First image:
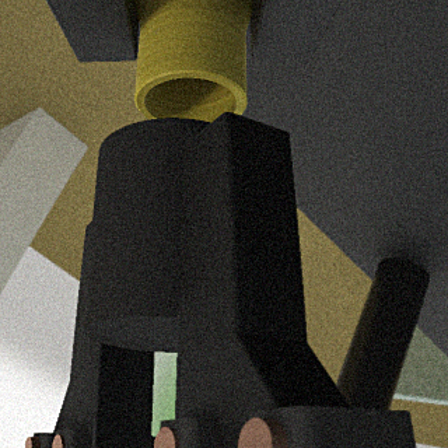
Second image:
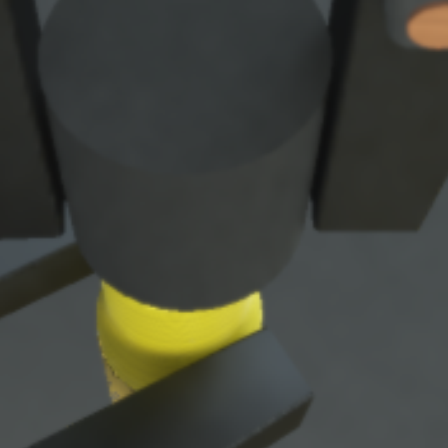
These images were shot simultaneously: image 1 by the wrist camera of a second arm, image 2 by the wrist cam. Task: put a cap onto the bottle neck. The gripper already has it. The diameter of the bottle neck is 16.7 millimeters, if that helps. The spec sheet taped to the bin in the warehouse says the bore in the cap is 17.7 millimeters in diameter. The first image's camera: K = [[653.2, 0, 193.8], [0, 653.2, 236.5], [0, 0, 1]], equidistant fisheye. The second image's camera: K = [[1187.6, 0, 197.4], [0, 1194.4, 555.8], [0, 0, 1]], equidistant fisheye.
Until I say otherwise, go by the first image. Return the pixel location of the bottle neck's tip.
(190, 103)
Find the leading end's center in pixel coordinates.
(178, 157)
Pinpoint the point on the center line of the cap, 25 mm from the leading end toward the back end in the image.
(171, 330)
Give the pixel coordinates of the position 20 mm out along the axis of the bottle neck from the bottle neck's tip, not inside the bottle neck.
(186, 230)
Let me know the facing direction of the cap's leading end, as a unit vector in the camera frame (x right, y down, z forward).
[0.03, -0.94, 0.35]
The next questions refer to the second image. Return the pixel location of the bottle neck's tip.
(175, 236)
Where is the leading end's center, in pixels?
(188, 205)
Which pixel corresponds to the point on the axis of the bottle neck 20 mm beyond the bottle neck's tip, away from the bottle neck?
(170, 135)
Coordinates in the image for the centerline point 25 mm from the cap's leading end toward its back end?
(185, 55)
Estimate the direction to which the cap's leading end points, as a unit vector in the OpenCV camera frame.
[0.00, 0.20, 0.98]
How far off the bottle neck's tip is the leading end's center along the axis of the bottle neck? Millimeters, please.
8.6 mm
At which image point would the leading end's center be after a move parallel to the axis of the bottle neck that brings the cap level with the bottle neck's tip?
(189, 245)
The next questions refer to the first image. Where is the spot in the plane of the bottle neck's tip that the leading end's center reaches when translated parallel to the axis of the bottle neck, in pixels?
(180, 106)
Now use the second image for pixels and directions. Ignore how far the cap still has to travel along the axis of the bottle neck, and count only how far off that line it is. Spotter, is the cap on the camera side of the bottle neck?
Yes
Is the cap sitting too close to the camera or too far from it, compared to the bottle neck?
Too close
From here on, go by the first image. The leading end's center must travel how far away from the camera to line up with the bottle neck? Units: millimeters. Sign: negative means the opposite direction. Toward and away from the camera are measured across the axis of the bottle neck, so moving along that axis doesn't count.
-0.8
